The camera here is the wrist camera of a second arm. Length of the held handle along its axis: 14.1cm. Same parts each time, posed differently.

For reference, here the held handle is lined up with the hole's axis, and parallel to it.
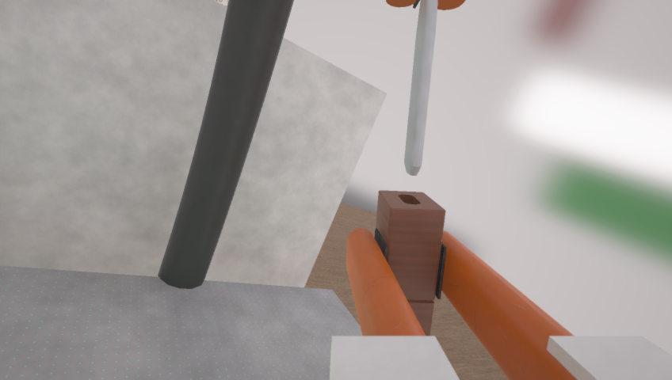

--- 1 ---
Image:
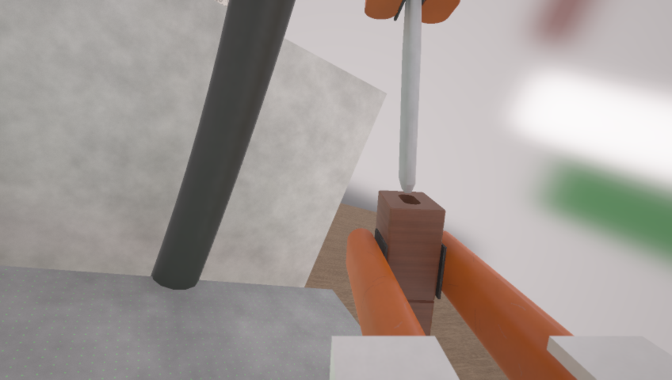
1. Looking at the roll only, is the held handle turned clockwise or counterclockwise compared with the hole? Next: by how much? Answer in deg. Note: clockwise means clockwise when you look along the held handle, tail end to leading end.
1° clockwise
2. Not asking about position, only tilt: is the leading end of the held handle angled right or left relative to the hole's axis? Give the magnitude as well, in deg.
3° right
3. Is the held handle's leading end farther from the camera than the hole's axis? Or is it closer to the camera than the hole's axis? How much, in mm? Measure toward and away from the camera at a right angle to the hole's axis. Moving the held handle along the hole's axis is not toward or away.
3.2 mm closer
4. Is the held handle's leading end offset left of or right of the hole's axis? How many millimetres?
1.3 mm left
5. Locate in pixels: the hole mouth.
[408, 199]
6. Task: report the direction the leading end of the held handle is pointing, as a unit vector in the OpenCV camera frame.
[0.02, 0.96, 0.27]

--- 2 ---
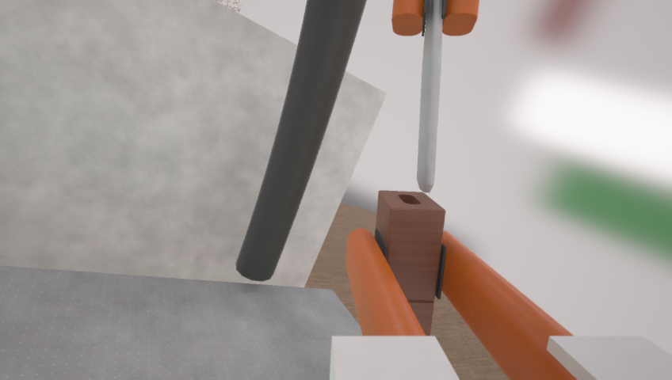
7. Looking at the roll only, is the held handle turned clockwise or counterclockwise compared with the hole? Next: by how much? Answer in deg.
0°
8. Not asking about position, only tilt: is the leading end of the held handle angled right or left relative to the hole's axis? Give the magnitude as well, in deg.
3° right
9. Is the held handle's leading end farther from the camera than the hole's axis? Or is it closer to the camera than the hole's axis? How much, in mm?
9.1 mm farther
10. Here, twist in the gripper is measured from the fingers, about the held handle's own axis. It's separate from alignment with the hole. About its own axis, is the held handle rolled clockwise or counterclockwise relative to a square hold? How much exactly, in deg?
15° counterclockwise
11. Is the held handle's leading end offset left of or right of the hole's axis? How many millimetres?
5.9 mm right
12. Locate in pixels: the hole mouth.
[408, 199]
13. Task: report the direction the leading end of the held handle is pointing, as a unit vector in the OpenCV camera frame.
[0.01, 0.98, 0.22]

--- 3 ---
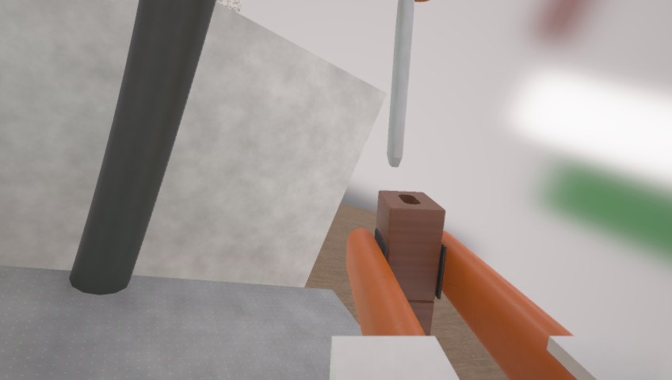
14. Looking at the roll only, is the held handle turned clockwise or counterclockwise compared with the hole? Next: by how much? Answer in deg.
1° clockwise
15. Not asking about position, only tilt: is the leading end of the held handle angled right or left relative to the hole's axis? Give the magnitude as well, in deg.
1° right
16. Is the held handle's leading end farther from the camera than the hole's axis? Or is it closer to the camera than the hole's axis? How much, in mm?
1.8 mm closer
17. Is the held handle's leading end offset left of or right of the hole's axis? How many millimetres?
7.2 mm left
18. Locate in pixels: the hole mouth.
[408, 199]
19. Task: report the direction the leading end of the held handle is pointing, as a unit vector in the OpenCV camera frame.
[-0.04, 0.98, 0.22]

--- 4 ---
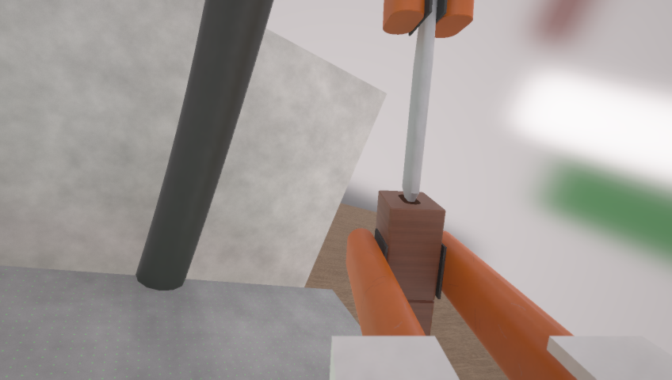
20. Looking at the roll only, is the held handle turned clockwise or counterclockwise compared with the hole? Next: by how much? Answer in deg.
0°
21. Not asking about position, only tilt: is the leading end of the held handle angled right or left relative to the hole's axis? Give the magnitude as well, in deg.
0°
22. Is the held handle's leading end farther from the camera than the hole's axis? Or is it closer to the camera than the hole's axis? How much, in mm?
0.7 mm closer
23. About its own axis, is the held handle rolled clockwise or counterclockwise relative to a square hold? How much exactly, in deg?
5° clockwise
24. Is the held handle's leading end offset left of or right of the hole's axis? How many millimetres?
0.2 mm right
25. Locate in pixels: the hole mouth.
[408, 199]
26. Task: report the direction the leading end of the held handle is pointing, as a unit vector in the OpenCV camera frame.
[-0.05, 0.98, 0.21]

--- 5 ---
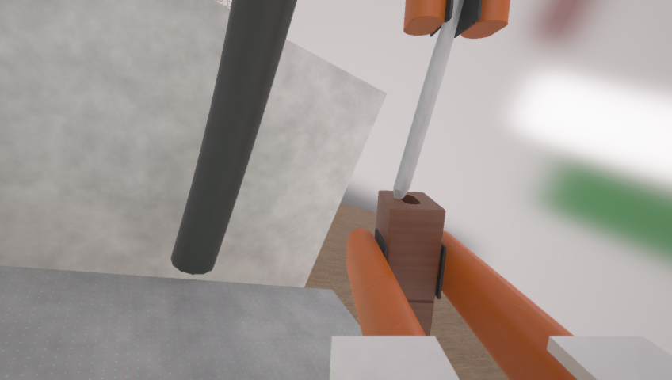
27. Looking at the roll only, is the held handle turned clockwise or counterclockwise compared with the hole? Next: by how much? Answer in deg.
26° clockwise
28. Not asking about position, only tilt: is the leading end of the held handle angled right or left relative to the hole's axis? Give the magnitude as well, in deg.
11° left
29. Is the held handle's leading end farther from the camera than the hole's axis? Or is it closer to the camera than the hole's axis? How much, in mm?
1.4 mm closer
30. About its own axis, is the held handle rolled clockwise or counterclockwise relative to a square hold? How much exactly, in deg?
26° clockwise
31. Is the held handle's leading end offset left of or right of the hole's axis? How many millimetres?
4.0 mm left
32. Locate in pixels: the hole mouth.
[408, 199]
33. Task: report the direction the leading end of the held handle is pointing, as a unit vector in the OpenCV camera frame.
[-0.24, 0.95, 0.22]
